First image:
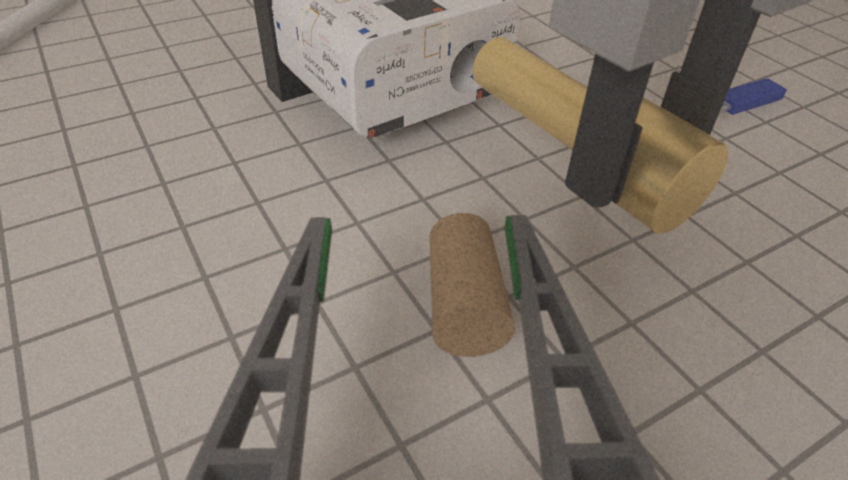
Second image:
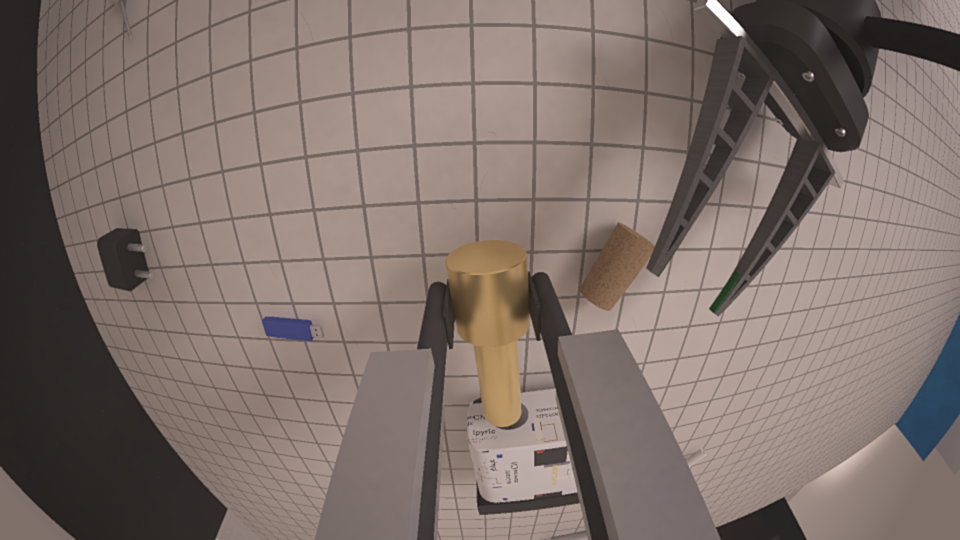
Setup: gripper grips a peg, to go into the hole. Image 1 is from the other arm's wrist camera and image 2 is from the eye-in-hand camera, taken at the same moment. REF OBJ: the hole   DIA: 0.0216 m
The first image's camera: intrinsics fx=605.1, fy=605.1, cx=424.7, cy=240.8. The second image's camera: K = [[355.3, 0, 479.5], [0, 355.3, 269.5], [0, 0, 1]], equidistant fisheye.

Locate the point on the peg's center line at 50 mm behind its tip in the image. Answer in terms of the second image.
[494, 338]
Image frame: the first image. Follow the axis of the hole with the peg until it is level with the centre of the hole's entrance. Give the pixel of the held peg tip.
[480, 53]
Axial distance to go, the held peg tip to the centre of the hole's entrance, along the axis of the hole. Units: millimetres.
7.8 mm
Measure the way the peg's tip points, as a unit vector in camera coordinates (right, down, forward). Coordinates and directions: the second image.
[0.11, 0.89, 0.44]
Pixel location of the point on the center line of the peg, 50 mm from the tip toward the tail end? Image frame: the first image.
[590, 125]
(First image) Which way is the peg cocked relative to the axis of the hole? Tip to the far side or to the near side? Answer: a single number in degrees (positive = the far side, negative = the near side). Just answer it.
0
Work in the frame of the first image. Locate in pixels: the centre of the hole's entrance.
[472, 67]
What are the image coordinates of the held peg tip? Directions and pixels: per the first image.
[493, 62]
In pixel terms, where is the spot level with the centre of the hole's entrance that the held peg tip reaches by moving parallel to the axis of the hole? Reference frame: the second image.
[503, 421]
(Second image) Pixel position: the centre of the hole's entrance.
[509, 414]
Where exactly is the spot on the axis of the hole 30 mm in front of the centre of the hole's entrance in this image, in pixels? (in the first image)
[524, 102]
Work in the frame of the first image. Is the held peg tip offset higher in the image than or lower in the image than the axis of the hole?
Higher
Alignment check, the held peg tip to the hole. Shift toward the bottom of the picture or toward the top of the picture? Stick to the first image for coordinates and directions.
Down
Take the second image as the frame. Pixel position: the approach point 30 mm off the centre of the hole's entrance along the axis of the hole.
[505, 376]
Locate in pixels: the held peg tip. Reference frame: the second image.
[502, 412]
